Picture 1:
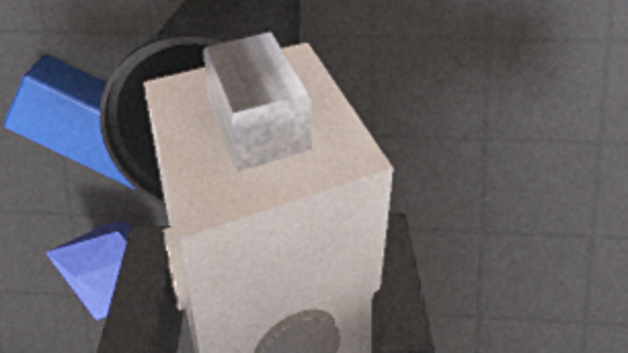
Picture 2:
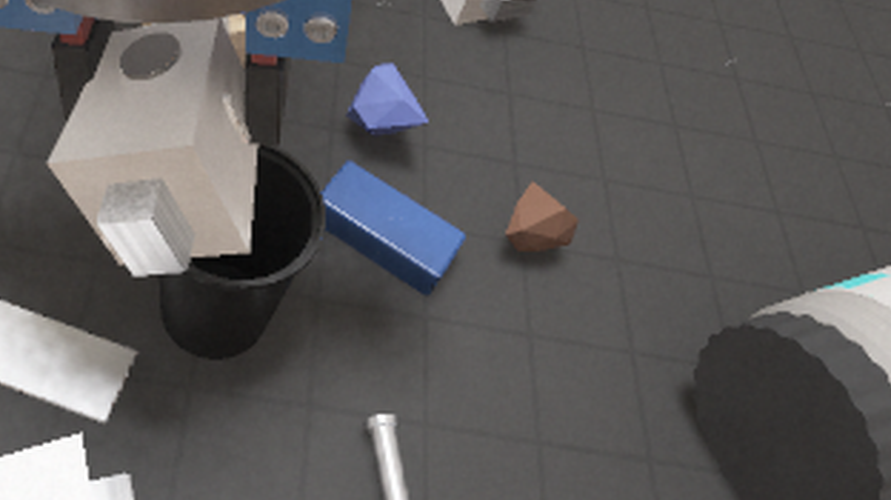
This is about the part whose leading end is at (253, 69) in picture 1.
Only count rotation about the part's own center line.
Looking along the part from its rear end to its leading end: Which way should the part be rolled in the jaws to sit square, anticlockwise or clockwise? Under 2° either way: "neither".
Anticlockwise

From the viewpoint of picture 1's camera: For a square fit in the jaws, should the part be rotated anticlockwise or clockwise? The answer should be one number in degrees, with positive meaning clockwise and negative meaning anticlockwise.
19

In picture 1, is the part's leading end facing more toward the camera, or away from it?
Toward
